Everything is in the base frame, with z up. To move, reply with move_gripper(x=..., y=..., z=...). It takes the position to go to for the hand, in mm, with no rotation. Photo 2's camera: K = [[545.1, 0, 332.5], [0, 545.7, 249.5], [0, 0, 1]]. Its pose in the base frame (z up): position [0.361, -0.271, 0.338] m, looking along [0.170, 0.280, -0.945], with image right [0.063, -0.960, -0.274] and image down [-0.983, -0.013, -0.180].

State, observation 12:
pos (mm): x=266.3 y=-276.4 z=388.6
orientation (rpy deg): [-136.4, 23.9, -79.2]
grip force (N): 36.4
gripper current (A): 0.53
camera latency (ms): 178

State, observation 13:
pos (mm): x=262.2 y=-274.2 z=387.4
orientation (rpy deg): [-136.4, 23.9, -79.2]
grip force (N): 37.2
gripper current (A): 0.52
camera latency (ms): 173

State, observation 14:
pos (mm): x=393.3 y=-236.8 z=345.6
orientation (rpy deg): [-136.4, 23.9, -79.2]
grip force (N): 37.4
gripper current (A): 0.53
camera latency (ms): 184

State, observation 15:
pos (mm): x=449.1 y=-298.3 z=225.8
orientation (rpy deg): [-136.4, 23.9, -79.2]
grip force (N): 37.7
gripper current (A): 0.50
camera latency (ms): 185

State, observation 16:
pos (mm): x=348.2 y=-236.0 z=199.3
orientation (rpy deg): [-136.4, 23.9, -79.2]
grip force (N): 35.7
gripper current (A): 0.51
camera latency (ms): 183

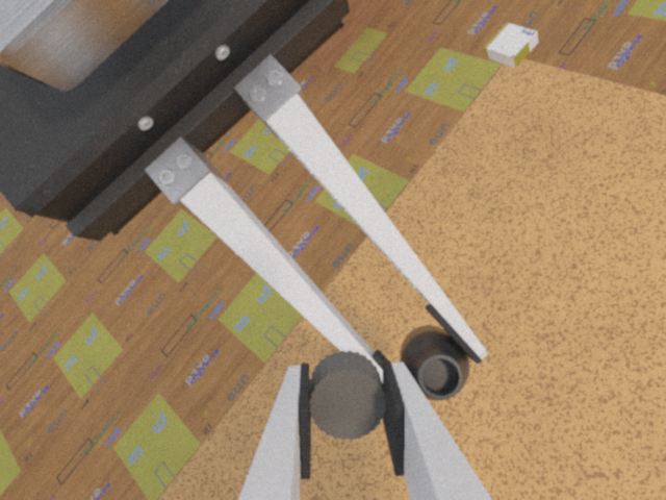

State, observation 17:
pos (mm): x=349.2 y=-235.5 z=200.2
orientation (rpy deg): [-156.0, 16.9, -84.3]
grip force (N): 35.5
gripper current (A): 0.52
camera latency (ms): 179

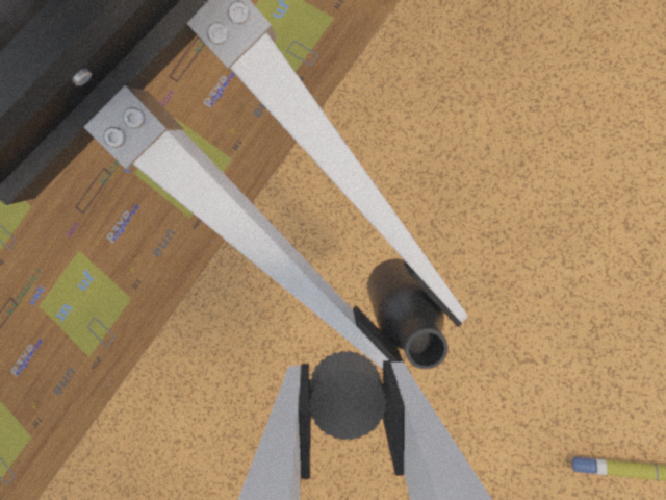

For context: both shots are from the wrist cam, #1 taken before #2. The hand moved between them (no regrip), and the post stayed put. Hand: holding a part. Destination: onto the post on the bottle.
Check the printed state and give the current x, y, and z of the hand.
x=349.2 y=-235.5 z=200.2
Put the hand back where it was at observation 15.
move_gripper(x=449.1, y=-298.3, z=225.8)
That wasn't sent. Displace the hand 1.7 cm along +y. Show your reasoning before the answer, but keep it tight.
Now at x=349.2 y=-235.5 z=200.2
Move by x=0.0 y=17.0 z=0.0
x: 349.2 + 0.0 = 349.2
y: -235.5 + 17.0 = -218.5
z: 200.2 + 0.0 = 200.2
So: move_gripper(x=349.2, y=-218.5, z=200.2)
